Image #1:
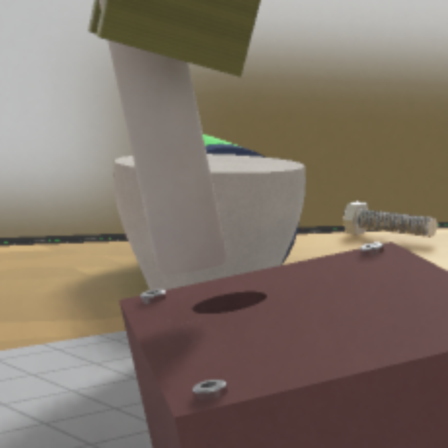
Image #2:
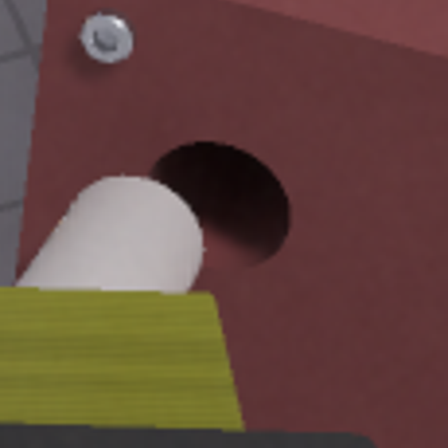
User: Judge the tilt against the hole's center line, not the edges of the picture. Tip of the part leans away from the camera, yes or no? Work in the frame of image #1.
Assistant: No

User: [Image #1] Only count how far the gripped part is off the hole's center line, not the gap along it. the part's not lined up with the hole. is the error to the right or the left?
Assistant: to the left

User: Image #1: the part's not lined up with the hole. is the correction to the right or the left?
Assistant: to the right
